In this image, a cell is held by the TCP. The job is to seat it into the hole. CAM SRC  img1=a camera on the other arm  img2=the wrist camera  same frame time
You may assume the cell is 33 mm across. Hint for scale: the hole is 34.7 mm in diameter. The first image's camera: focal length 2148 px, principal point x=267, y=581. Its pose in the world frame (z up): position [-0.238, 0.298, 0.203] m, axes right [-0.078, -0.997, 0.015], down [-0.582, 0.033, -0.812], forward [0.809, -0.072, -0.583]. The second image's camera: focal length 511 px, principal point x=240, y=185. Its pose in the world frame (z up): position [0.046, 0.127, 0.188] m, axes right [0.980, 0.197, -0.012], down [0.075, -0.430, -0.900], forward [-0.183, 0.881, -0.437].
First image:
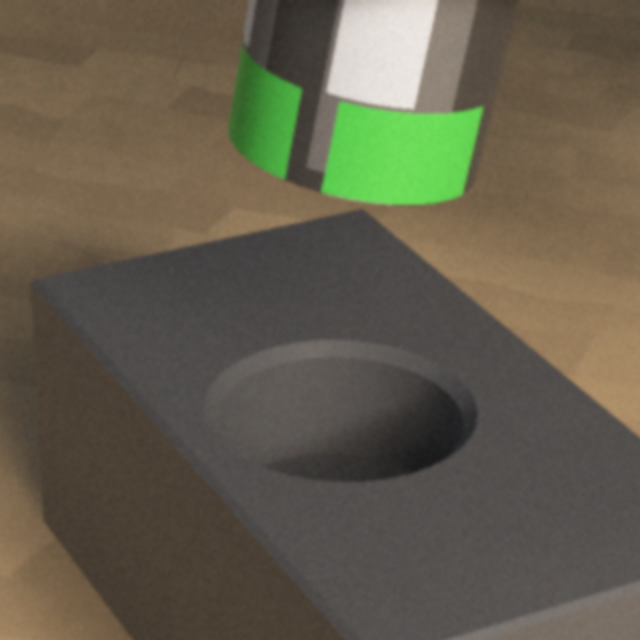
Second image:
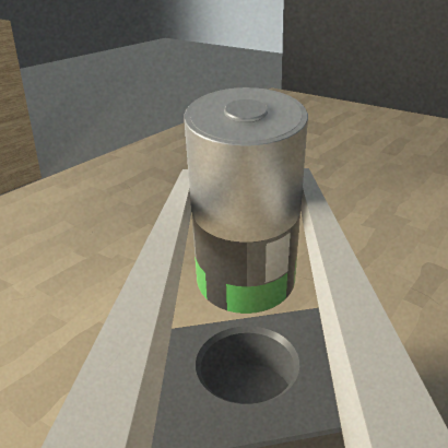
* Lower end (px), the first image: x=352, y=153
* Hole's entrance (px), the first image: x=340, y=407
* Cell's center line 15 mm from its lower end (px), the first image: x=375, y=41
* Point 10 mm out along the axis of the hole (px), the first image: x=343, y=344
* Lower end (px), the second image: x=246, y=276
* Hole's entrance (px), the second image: x=247, y=361
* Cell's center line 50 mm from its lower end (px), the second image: x=245, y=148
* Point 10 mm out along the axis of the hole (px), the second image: x=247, y=340
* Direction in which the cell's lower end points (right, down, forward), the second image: [0.01, 0.82, 0.58]
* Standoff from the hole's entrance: 38.5 mm
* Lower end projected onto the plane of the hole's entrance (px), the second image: x=246, y=361
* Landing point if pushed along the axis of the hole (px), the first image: x=341, y=408

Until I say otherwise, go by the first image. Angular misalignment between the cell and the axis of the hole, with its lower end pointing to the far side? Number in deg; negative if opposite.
-3.3

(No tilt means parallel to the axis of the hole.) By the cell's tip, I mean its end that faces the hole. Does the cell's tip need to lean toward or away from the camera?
It needs to lean away from the camera.

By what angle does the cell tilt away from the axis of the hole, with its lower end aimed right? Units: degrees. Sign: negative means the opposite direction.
-8.9

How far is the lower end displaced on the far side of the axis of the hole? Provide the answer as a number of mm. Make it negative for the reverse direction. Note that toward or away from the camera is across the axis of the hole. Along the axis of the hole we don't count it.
-0.2
